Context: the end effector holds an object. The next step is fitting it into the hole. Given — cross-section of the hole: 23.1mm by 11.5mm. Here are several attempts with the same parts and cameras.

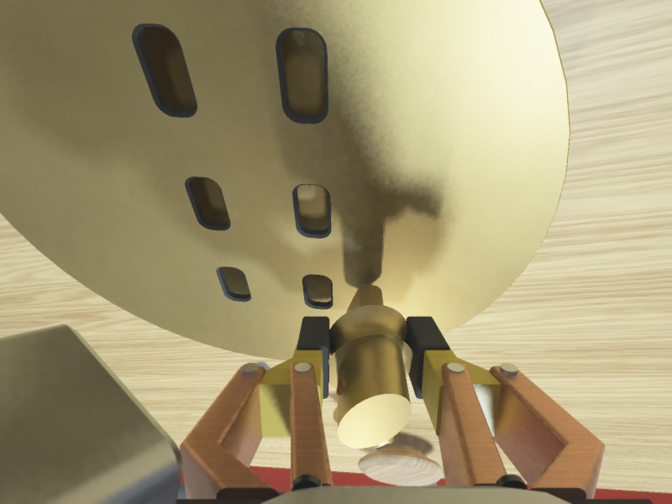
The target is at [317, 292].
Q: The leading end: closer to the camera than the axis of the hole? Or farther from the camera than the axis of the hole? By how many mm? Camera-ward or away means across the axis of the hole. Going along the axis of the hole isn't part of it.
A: Closer, 4.8 mm
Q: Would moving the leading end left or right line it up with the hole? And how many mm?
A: Left, 20.3 mm
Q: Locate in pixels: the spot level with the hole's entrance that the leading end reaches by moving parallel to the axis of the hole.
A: [364, 292]
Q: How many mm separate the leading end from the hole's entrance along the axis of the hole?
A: 4.7 mm

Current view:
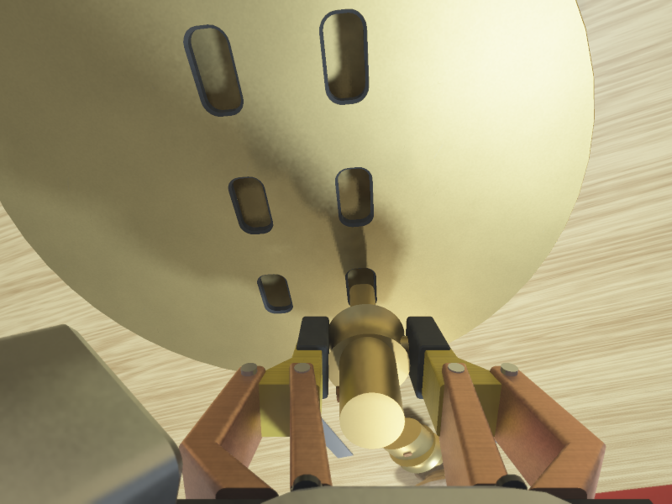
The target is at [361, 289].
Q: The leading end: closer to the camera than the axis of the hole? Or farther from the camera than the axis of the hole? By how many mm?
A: Farther, 0.1 mm
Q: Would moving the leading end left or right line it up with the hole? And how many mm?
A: Left, 0.1 mm
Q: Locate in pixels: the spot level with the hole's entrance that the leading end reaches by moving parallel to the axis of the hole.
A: [361, 289]
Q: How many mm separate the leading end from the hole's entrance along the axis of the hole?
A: 7.6 mm

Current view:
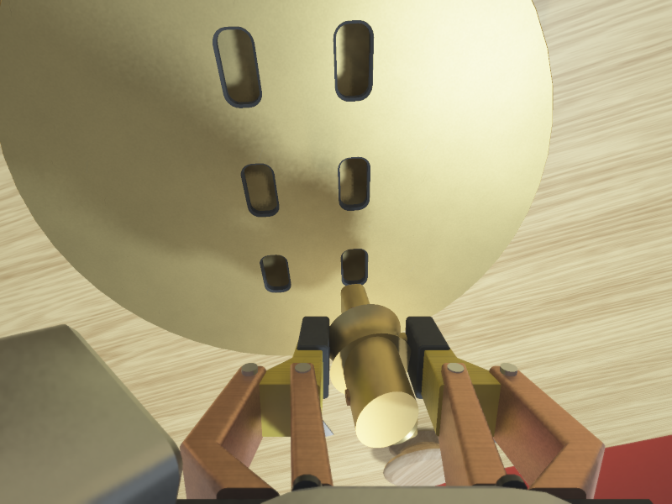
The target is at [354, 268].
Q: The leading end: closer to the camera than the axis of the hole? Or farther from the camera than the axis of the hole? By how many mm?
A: Closer, 5.7 mm
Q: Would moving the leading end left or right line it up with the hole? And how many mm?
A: Right, 3.6 mm
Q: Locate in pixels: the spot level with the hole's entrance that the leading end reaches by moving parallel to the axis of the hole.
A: [345, 261]
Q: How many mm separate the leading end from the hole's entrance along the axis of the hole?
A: 27.4 mm

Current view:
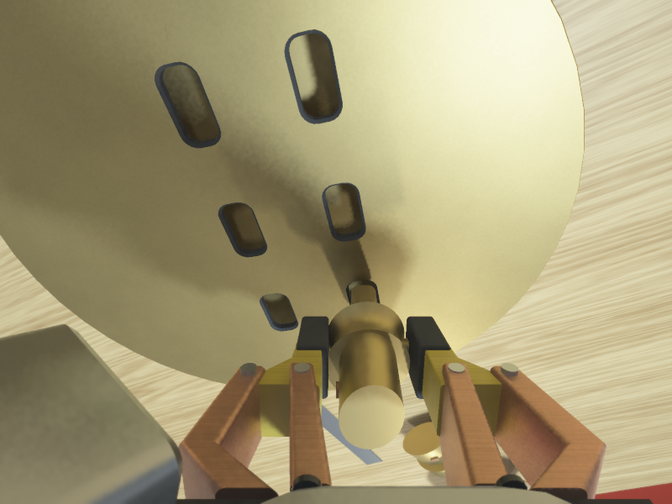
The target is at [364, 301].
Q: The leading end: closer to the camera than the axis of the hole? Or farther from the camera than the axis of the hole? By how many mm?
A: Closer, 1.7 mm
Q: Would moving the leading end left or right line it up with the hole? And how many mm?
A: Right, 0.8 mm
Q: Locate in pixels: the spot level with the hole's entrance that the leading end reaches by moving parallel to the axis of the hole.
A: [362, 298]
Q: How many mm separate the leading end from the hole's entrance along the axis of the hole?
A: 3.0 mm

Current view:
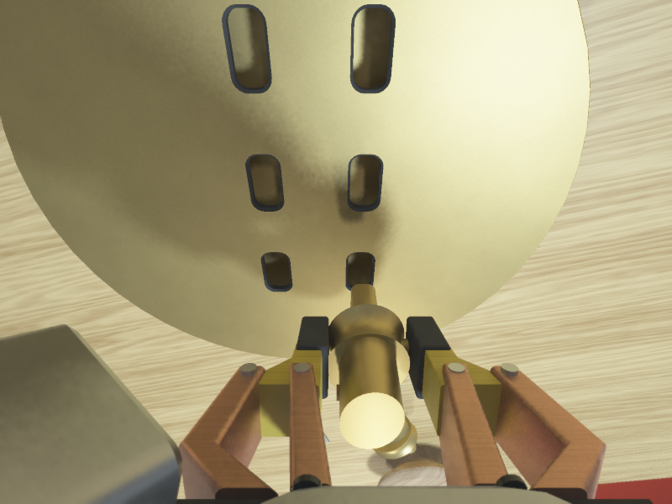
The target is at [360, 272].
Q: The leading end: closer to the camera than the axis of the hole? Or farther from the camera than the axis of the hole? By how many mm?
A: 0.0 mm
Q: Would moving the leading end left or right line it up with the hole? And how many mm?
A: 0.0 mm
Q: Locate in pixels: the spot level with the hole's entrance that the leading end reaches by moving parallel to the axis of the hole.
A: [360, 272]
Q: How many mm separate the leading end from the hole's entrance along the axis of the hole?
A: 18.6 mm

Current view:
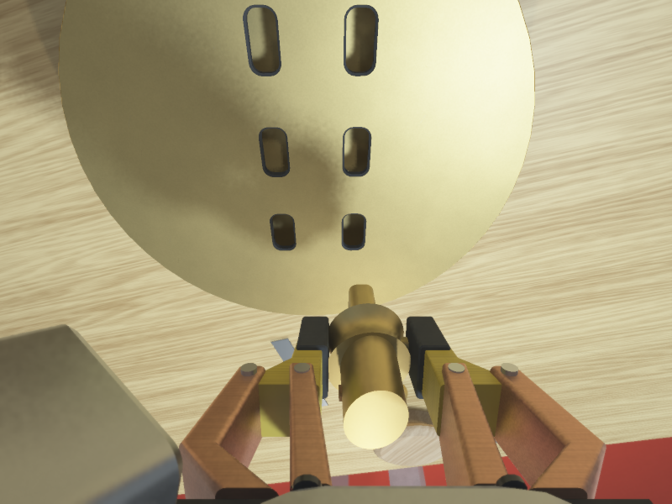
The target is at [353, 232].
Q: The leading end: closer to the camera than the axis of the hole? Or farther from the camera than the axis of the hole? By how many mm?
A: Closer, 2.4 mm
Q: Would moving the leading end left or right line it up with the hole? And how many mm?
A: Left, 0.3 mm
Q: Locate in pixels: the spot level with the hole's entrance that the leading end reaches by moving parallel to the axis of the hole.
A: [353, 229]
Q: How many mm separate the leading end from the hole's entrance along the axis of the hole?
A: 55.6 mm
